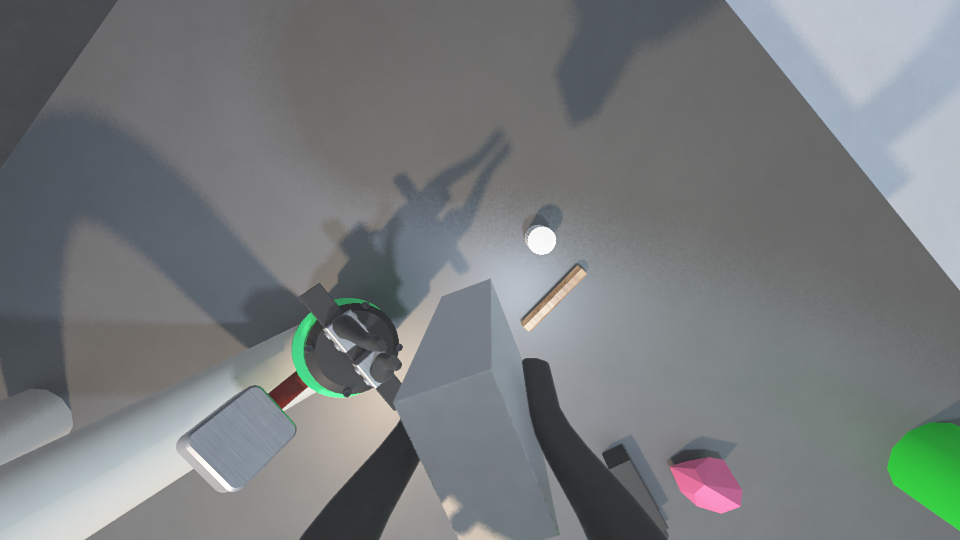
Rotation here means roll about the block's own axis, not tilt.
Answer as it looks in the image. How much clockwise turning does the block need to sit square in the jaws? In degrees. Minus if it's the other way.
21
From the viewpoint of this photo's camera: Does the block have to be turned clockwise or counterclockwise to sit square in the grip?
clockwise
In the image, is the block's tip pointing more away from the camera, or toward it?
away
